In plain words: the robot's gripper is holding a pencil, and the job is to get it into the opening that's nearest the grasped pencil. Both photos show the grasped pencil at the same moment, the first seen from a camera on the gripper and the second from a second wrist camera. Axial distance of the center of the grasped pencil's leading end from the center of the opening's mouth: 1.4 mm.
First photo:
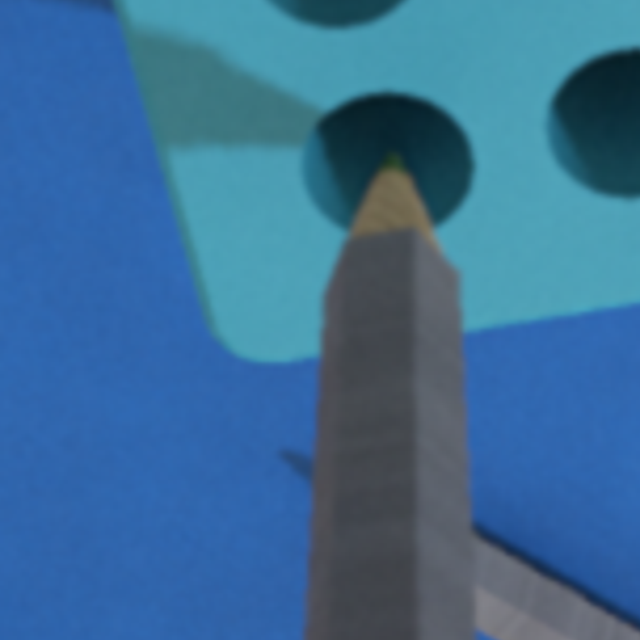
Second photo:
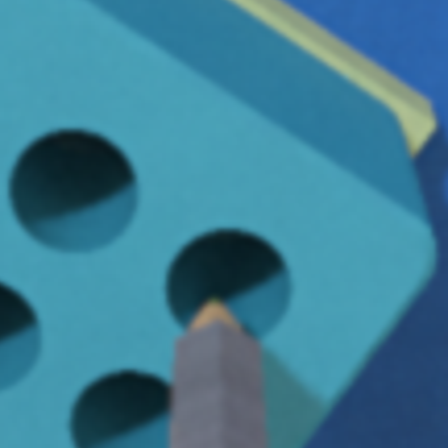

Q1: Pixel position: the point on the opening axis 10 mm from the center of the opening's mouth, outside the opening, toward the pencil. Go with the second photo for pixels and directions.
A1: x=229, y=327
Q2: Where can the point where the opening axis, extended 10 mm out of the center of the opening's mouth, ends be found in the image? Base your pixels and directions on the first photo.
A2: x=387, y=246
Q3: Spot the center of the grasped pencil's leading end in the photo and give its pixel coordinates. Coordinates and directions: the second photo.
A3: x=214, y=302
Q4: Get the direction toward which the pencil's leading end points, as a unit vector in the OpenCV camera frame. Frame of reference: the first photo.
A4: [0.01, -0.38, 0.93]
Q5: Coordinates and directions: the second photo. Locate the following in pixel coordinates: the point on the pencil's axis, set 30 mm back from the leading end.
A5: x=217, y=433
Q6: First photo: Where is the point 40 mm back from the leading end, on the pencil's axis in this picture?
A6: x=389, y=556
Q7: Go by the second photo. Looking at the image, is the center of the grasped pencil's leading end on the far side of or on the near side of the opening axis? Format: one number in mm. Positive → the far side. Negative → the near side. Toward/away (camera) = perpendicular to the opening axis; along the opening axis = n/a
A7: +1
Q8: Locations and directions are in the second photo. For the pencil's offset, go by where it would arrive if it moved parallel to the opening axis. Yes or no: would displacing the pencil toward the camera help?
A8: Yes
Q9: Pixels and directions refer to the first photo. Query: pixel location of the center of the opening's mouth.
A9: x=388, y=167
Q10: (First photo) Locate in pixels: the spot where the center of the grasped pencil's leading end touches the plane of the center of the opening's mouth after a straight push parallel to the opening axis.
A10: x=392, y=148
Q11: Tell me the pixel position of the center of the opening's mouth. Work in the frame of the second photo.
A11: x=228, y=288
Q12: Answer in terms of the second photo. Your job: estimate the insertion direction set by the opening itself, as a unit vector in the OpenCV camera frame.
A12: [0.00, -0.50, 0.87]
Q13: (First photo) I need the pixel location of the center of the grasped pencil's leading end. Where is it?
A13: x=392, y=158
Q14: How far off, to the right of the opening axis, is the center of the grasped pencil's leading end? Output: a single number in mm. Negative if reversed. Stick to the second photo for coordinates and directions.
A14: -1
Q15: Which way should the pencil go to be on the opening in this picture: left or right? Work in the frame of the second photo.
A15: right
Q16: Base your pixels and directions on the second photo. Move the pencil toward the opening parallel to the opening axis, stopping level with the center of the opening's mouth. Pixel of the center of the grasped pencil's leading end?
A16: x=214, y=297
